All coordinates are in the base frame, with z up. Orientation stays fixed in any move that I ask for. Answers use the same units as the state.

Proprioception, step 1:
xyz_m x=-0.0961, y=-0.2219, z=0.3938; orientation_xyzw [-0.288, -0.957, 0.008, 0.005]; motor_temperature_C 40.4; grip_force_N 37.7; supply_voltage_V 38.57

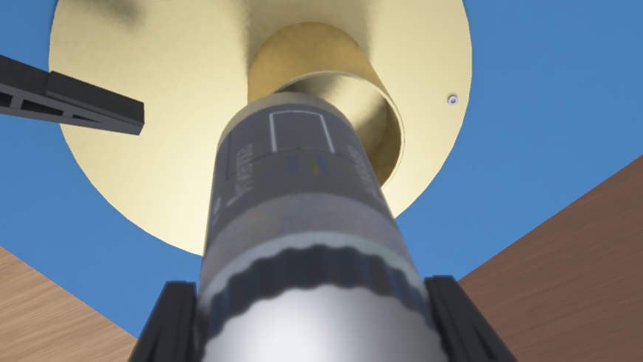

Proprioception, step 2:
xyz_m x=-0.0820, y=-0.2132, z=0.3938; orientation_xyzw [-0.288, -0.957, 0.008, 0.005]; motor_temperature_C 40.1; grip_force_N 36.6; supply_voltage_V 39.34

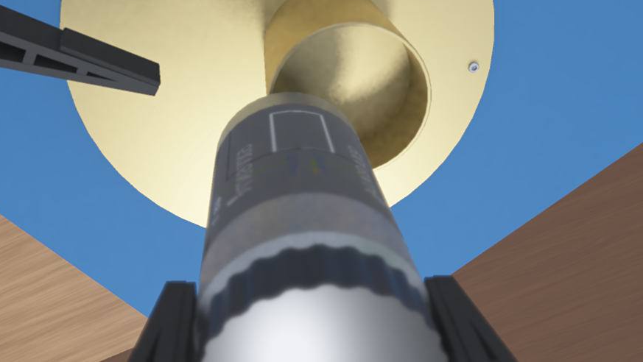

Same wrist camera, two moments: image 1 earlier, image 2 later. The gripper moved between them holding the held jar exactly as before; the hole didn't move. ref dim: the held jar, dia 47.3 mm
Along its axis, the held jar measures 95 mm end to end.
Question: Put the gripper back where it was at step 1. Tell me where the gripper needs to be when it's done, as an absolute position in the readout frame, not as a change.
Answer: x=-0.0961, y=-0.2219, z=0.3938
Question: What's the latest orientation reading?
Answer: [-0.288, -0.957, 0.008, 0.005]
